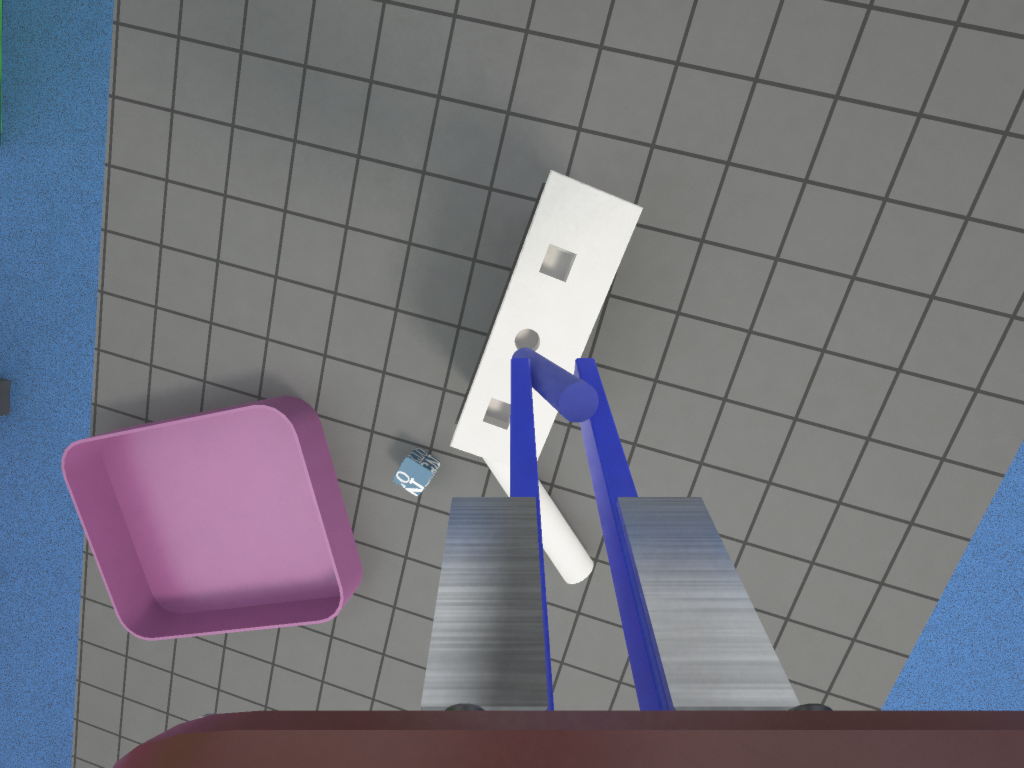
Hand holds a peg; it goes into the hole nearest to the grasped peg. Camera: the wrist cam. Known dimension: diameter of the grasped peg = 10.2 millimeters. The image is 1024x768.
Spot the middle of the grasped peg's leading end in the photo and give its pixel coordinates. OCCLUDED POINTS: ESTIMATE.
(524, 361)

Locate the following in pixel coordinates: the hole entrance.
(527, 341)

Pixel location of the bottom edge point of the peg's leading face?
(524, 374)

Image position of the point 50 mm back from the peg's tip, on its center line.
(567, 394)

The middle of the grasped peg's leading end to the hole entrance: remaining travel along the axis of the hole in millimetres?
Unclear when looking along the axis: about 25 to 46 mm. A side view would settle it.

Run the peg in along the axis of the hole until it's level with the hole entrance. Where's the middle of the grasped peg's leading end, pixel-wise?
(522, 345)

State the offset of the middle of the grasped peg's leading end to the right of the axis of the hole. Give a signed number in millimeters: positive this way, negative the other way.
-2

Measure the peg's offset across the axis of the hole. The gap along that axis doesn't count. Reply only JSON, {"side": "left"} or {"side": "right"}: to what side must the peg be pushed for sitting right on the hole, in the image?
{"side": "right"}

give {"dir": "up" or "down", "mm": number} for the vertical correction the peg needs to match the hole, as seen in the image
{"dir": "up", "mm": 2}

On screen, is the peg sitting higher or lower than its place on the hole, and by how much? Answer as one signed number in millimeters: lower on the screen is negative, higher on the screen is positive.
-2 mm

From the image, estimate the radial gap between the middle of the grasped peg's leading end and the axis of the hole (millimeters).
3 mm
